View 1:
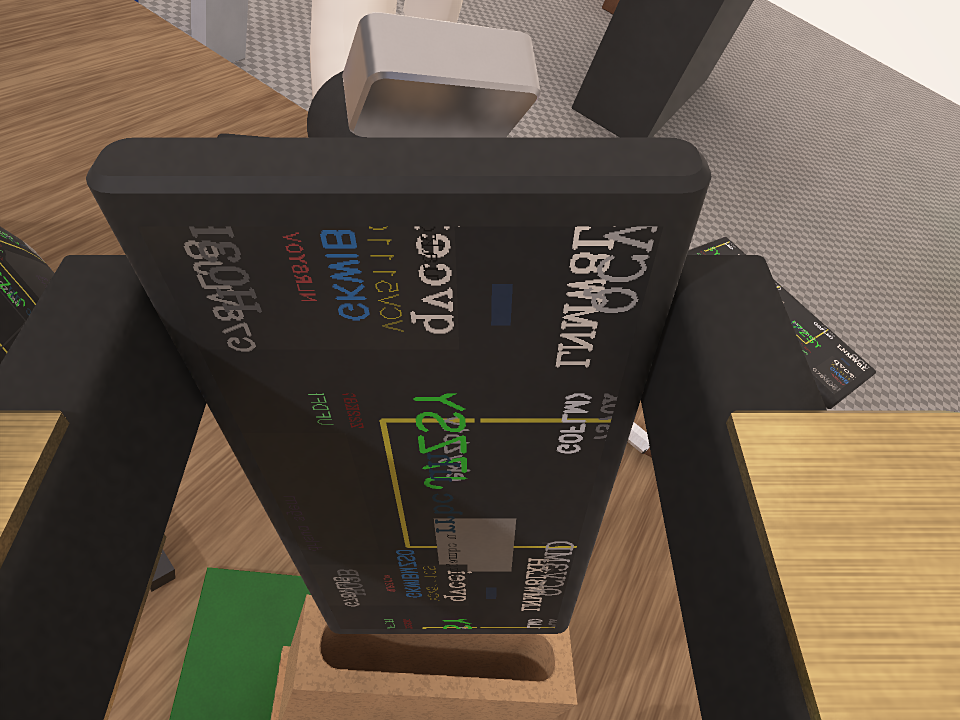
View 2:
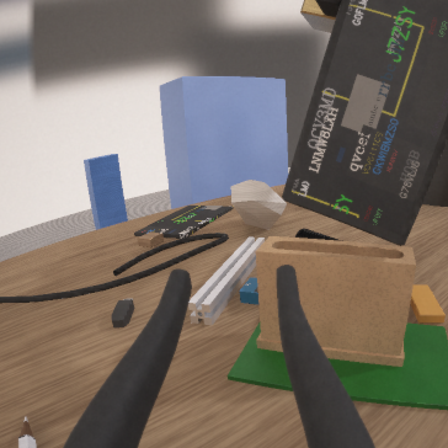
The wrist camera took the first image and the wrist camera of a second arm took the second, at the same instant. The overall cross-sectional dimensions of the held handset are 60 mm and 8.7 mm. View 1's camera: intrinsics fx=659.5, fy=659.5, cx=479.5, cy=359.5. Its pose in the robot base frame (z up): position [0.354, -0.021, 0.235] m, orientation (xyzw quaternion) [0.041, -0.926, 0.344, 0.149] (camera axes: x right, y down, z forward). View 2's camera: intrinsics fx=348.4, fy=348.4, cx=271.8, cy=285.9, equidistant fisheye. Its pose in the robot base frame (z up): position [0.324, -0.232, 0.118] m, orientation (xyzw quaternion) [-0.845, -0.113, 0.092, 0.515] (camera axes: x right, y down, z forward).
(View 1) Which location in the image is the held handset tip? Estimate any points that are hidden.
(448,617)
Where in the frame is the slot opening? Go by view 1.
(443,650)
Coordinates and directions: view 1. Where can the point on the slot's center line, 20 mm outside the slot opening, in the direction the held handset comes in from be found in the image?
(465,624)
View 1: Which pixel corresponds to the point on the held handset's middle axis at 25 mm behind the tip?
(444,579)
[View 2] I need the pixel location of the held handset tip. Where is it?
(342,220)
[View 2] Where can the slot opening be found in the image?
(336,248)
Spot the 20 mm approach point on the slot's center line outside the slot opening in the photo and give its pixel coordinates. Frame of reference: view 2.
(338,207)
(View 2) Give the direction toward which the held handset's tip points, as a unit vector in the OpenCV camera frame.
[-0.26, 0.83, 0.50]
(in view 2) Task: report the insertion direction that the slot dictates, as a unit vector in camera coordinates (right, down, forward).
[0.04, 0.89, 0.45]
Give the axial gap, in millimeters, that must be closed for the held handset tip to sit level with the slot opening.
14.9 mm
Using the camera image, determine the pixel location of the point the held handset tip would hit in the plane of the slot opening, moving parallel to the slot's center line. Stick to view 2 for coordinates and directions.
(341,251)
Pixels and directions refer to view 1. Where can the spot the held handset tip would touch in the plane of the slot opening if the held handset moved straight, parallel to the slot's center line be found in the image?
(433,636)
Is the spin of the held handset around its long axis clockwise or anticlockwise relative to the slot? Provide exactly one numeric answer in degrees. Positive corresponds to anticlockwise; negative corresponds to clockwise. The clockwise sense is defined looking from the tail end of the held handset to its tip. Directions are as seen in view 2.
-1
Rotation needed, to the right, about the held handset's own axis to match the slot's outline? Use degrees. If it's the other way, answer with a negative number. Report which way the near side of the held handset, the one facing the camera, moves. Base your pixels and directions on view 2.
+1
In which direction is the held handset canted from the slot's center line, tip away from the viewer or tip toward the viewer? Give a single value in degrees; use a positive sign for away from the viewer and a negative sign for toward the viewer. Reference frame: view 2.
+1
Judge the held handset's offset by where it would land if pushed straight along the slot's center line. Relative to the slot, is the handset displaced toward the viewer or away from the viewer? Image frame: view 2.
Toward the viewer
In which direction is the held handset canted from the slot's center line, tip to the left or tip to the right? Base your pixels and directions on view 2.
left
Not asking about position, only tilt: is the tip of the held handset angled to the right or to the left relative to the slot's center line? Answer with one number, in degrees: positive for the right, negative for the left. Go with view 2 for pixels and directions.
-18
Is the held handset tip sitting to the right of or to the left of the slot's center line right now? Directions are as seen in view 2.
right
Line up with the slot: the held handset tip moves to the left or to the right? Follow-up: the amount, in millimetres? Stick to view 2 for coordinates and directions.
2.4 mm left
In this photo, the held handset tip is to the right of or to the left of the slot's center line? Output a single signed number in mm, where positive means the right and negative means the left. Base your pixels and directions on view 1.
-2.8
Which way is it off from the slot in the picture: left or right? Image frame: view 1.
Left
